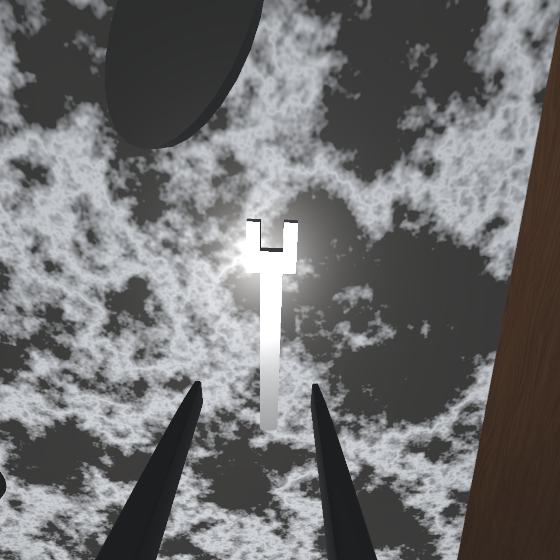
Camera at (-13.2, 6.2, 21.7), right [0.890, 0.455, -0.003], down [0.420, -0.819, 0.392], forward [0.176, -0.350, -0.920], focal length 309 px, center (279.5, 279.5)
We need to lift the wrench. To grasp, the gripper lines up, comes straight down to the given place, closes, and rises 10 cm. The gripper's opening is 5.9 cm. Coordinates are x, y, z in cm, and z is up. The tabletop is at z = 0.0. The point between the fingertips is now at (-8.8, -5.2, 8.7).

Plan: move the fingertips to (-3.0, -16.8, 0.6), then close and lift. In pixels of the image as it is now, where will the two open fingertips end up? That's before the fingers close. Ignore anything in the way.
(234, 436) and (297, 437)

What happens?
The fingers miss it, and close on air.
